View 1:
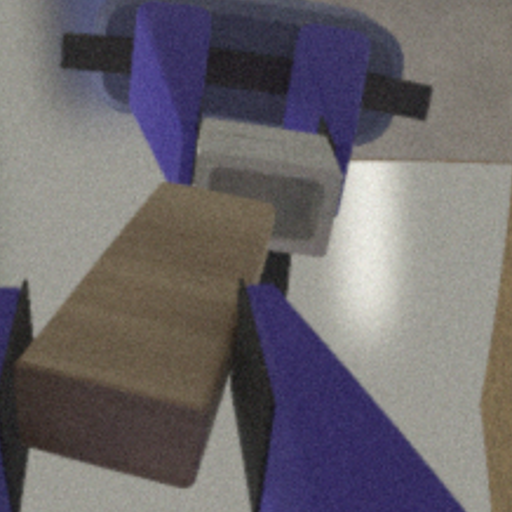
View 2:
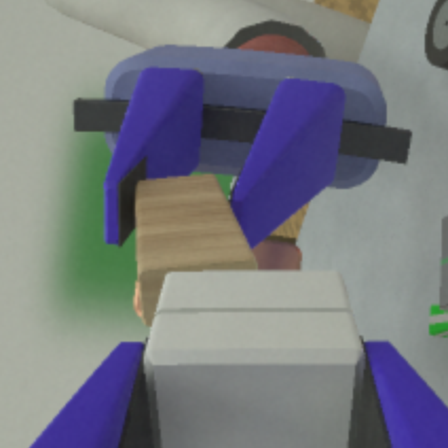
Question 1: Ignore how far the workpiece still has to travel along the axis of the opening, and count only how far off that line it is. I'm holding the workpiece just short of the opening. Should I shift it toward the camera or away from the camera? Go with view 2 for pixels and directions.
I should shift it toward the camera.
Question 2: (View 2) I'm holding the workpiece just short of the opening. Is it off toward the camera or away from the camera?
It's off away from the camera.
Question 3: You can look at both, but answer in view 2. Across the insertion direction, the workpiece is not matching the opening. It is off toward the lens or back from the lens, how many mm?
Back from the lens, 1 mm.
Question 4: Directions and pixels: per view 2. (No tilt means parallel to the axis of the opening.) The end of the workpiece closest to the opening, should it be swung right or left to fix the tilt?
It should be swung left.
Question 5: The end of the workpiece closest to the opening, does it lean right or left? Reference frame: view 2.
It leans right.
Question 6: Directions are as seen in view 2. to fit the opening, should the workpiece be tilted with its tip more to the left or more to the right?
left
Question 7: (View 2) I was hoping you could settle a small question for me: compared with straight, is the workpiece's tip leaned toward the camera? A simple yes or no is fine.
Yes
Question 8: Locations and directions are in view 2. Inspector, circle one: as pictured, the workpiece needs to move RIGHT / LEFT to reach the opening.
Right
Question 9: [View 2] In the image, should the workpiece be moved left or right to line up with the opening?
Right
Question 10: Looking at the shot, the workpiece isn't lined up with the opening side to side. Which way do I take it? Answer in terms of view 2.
Right
